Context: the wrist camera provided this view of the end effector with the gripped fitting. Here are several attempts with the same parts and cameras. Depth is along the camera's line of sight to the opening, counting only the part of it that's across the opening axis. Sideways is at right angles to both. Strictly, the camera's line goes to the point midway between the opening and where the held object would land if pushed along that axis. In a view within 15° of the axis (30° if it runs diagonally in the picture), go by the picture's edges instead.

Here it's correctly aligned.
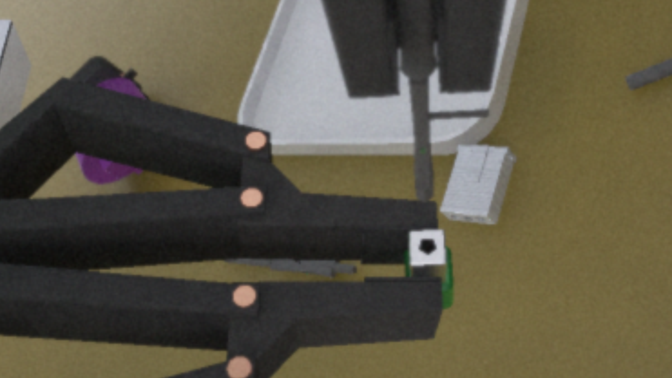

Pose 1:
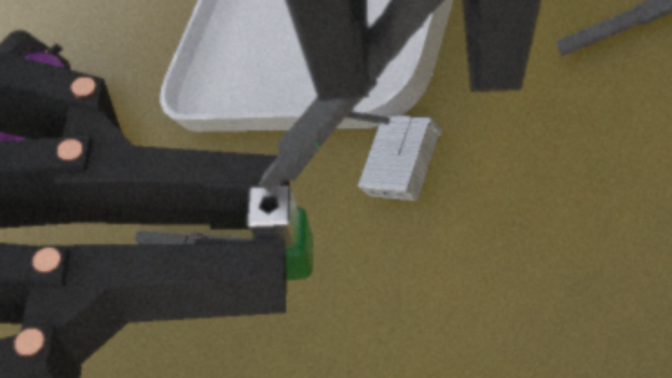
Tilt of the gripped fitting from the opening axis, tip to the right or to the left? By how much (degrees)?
Left, 28°
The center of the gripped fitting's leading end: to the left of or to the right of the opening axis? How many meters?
Right, 0.001 m
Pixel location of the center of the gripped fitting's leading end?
[268, 183]
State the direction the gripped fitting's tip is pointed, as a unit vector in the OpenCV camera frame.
[-0.47, 0.51, 0.72]

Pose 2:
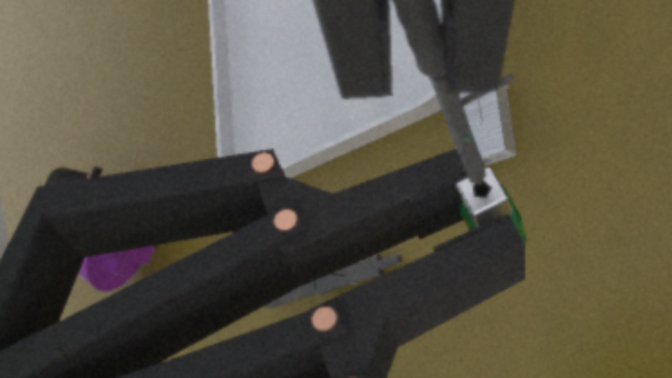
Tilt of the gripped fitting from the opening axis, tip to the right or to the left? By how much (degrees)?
0°
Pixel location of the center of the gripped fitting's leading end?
[477, 176]
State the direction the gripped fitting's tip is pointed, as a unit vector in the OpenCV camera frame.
[0.22, 0.50, 0.84]

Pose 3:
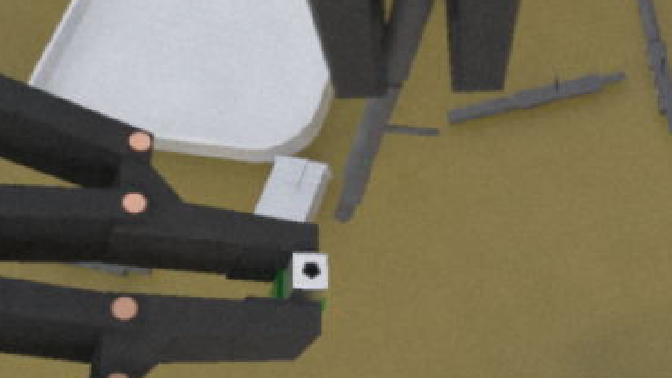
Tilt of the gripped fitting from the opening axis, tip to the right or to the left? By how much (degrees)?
Right, 5°
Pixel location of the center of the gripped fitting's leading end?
[342, 216]
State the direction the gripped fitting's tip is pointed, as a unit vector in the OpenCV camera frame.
[-0.23, 0.63, 0.74]

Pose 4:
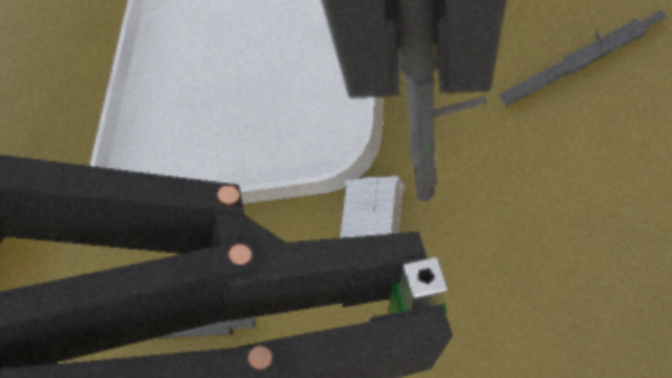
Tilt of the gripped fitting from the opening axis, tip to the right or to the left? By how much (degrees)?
Right, 8°
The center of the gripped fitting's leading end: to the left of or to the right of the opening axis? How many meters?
Left, 0.005 m
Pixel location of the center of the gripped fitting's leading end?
[424, 194]
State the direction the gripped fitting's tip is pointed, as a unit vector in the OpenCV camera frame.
[0.04, 0.56, 0.82]
